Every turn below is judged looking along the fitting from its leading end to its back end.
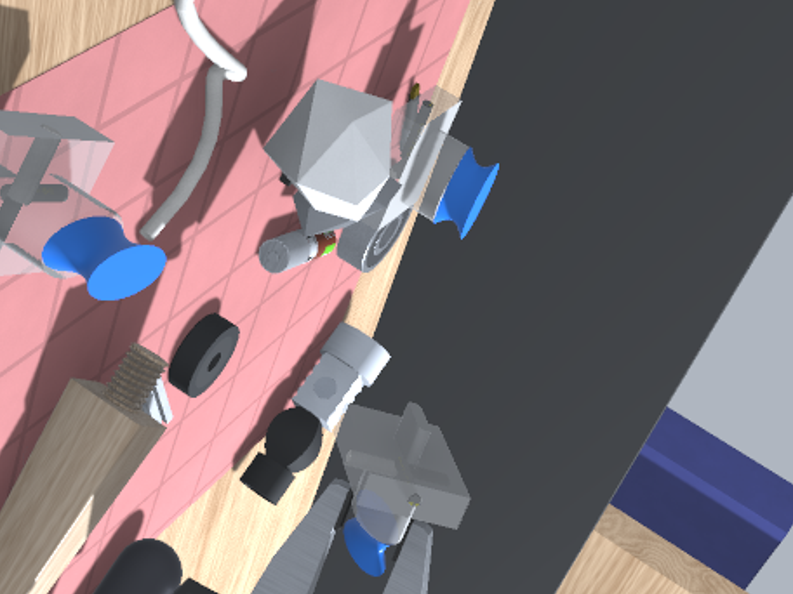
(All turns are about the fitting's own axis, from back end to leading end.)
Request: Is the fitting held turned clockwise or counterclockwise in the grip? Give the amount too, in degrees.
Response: 31° counterclockwise
